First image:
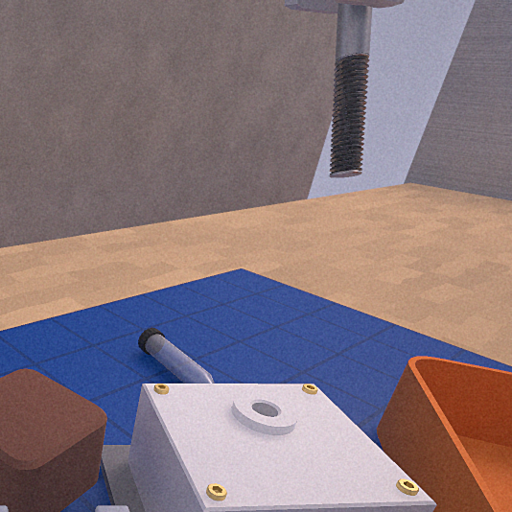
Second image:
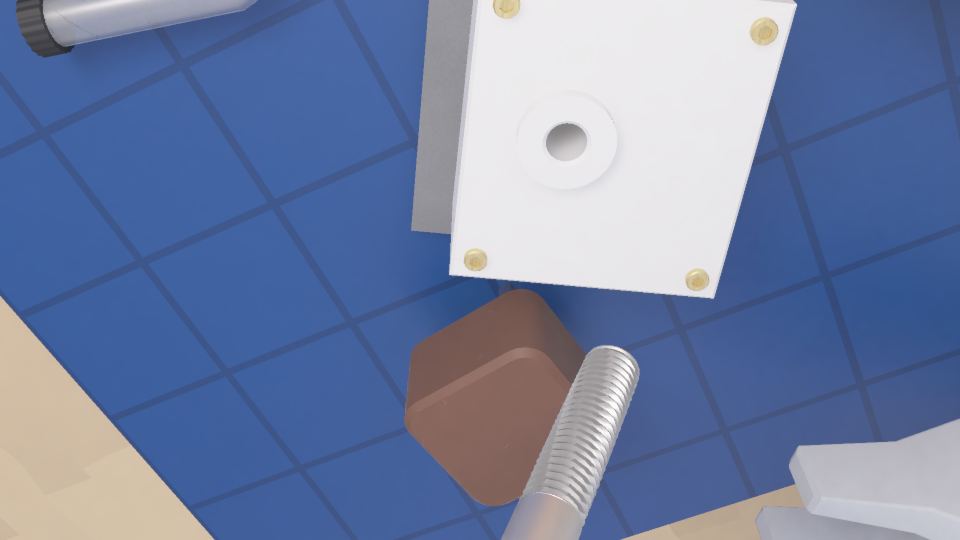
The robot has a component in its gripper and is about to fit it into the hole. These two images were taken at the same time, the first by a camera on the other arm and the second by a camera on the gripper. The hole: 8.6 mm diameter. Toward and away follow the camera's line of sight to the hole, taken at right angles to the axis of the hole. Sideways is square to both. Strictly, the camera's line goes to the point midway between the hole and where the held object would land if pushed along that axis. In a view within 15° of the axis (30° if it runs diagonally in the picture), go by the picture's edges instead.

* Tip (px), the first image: x=345, y=175
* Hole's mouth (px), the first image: x=265, y=407
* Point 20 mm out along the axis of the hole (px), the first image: x=282, y=356
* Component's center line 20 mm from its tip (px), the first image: x=349, y=96
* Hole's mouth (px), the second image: x=566, y=144
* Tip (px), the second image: x=612, y=367
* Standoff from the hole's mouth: 76.1 mm
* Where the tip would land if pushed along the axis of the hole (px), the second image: x=567, y=140
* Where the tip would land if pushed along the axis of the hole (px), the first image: x=267, y=407
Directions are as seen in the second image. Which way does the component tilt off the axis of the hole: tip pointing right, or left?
Right
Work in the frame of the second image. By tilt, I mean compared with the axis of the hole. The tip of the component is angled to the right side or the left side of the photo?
It is angled to the right side.
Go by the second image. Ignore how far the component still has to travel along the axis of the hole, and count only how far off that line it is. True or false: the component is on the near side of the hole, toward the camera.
True
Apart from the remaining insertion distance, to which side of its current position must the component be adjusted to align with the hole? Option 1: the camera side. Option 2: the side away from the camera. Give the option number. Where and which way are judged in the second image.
2
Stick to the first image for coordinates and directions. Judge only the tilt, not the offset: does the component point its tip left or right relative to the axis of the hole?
Right
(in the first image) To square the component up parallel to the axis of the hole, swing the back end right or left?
Right
